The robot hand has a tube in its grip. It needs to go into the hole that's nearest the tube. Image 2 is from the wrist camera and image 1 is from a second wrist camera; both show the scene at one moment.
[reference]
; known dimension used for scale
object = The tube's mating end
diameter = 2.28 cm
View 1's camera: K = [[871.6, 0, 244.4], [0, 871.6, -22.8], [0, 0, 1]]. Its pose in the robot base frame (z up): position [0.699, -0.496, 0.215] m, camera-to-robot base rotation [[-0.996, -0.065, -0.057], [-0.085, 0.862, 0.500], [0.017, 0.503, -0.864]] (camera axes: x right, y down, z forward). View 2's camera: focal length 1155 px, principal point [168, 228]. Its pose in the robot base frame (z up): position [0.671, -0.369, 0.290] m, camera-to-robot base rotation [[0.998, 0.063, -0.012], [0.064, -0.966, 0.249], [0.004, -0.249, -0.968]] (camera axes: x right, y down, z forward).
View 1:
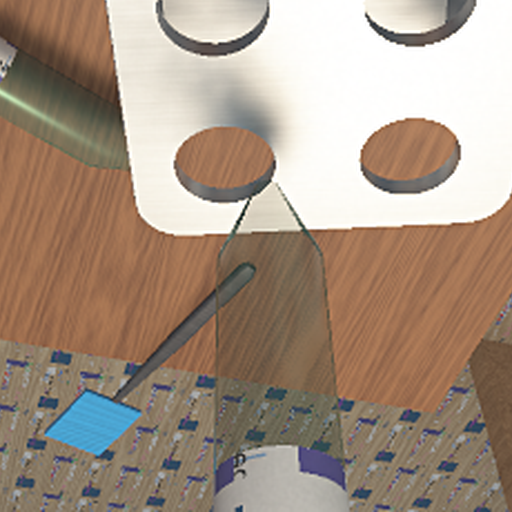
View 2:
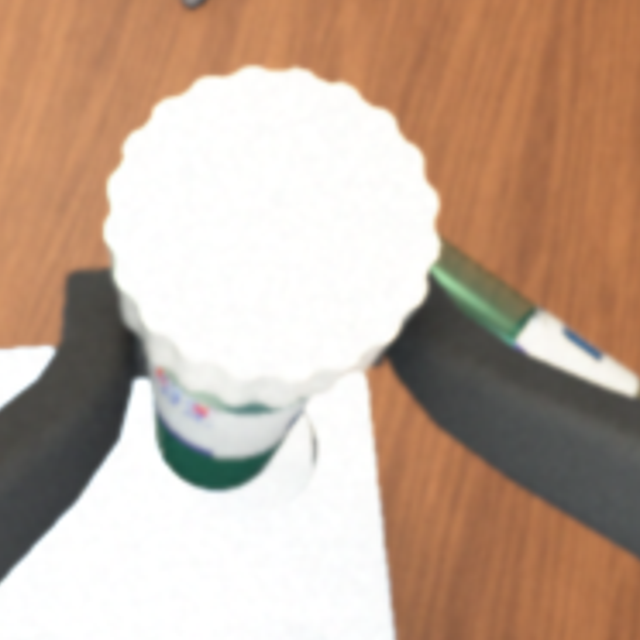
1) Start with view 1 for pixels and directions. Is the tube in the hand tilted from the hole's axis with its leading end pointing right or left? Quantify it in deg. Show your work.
Leading end at [267, 188]
50 mm back along its center line: [276, 397]
If it were straight, that would be at [277, 383]
The difference has a component of 1.5 px left
At about 5.45 px/mm, that's 1.5 / 5.45 = 0.3 mm
Its tail end leans asin(0.3 / 50) = 0° that way
Answer: 0 degrees
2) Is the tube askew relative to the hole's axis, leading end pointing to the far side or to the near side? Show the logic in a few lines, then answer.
If it were straight, the tube would be seen about 44° from end-on
It's seen about 49° from end-on
Its tail end leans 49 - 44 = 5° to the far side, so its leading end points to the near side
Answer: Near side
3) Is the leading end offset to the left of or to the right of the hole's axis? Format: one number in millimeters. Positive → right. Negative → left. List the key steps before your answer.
Leading end at [267, 188], hole at [224, 166]
Gap along the axis ≈ 7.4 mm
Pushed straight in, it lands at [265, 166]
Its miss has a component of 40.9 px right
Scale that way ≈ 4.18 px/mm
Offset = 40.9 / 4.18 = 9.8 mm
Answer: 9.8
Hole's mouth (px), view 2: [258, 447]
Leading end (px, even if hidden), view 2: [210, 444]
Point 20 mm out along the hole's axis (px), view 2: [267, 440]
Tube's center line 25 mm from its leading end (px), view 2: [216, 423]
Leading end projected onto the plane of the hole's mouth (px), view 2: [209, 447]
